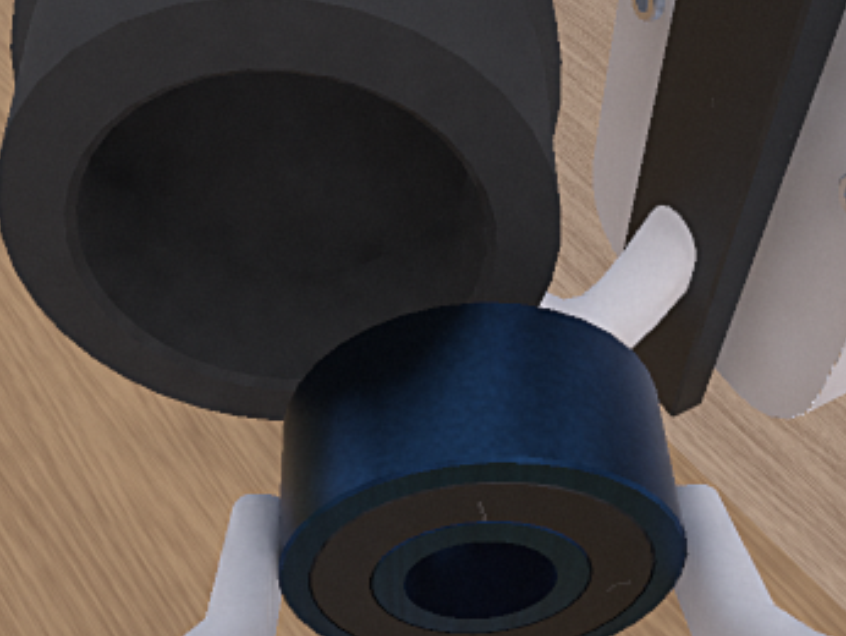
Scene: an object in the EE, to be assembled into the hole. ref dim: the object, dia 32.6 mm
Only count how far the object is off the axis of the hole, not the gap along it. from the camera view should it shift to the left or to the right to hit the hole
to the left

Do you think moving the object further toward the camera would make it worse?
No

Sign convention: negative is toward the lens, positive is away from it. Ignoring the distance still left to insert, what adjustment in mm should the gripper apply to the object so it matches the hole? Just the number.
-11.5

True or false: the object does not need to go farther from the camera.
True

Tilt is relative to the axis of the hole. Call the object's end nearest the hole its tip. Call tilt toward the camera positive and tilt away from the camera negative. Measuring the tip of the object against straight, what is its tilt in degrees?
-3°

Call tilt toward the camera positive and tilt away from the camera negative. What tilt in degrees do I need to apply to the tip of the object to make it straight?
+3°

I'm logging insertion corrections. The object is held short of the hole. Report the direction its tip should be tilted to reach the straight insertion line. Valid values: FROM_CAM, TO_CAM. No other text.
TO_CAM
